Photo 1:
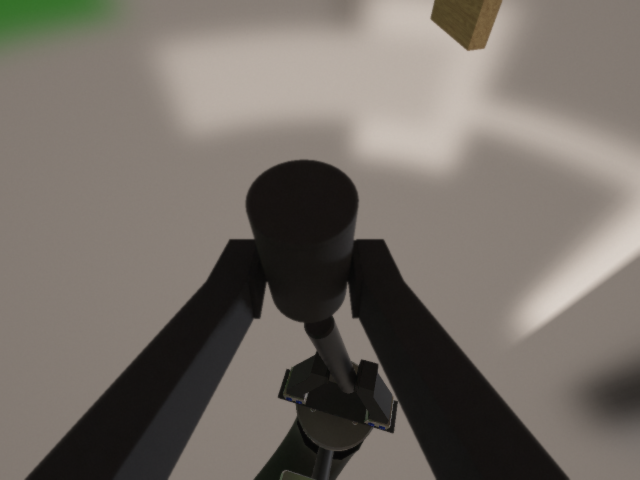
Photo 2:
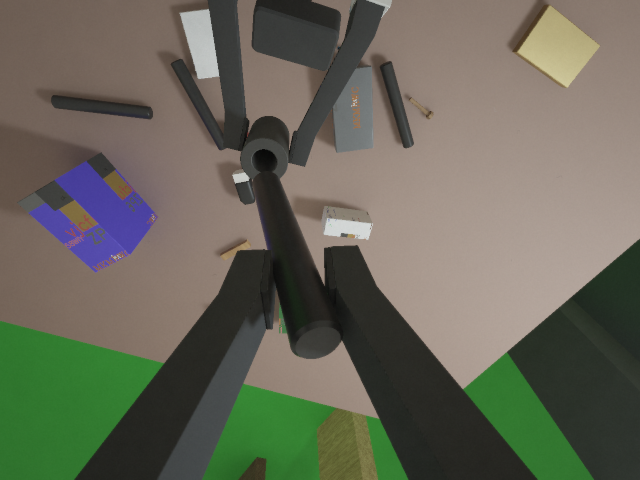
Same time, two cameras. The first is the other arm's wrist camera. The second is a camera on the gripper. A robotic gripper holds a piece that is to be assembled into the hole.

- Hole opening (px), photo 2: (264, 161)
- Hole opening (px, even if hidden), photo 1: (308, 287)
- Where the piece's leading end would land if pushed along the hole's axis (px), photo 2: (270, 160)
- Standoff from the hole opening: 28.7 mm
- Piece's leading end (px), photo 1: (318, 322)
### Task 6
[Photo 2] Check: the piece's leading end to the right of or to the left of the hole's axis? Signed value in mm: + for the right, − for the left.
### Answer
+3.0
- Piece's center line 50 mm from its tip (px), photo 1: (338, 362)
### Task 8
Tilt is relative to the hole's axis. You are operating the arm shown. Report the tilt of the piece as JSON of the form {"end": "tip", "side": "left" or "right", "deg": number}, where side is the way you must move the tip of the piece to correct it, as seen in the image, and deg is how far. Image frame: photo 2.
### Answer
{"end": "tip", "side": "right", "deg": 11.2}
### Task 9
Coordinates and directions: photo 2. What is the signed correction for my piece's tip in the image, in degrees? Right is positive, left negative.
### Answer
11.2°
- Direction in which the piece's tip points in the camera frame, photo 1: [-0.20, -0.60, -0.77]
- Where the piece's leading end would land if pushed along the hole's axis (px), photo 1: (317, 291)
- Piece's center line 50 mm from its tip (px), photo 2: (286, 246)
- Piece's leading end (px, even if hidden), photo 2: (266, 183)
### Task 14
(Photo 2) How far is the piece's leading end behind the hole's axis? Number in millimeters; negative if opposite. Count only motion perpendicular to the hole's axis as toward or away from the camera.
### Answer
-1.5
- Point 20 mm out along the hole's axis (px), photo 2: (260, 177)
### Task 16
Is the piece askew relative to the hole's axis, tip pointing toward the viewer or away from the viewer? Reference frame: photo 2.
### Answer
Away
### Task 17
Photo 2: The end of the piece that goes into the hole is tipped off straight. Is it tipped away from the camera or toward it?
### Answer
away
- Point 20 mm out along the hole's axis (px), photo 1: (310, 310)
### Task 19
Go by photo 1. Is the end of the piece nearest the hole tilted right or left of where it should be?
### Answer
left
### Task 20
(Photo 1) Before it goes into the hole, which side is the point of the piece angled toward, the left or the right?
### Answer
It's angled toward the left.
